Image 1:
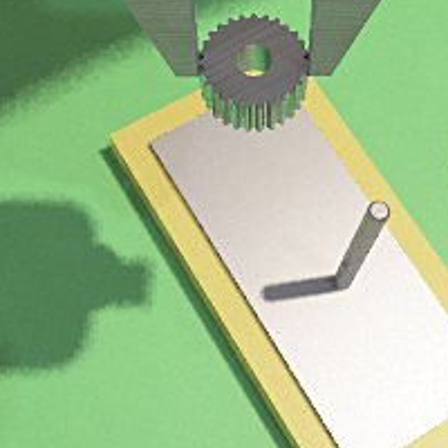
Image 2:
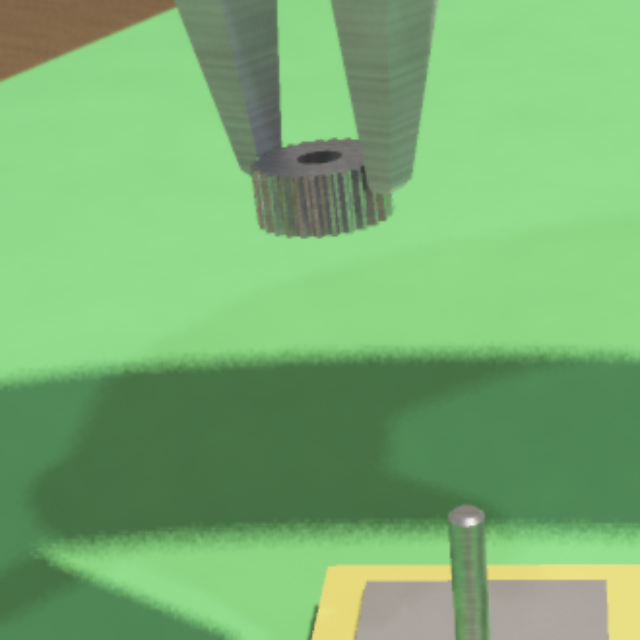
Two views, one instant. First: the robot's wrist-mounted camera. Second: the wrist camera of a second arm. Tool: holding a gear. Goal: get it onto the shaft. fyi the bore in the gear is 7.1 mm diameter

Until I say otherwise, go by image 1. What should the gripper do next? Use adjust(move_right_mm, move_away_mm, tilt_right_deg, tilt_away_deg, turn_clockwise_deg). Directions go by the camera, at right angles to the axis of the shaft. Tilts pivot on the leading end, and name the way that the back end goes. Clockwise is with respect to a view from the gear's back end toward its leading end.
adjust(33.8, -1.1, 5, -1, 0)
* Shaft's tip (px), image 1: [379, 210]
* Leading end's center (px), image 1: [253, 85]
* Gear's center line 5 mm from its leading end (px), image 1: [253, 72]
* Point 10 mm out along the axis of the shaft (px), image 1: [387, 194]
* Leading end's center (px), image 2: [326, 216]
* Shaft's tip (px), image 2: [466, 512]
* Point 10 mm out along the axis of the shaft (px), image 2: [462, 453]
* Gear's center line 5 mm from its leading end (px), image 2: [322, 185]
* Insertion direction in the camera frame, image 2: [0.06, 0.90, 0.42]
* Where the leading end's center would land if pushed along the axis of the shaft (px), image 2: [344, 427]
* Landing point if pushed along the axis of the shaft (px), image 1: [243, 162]
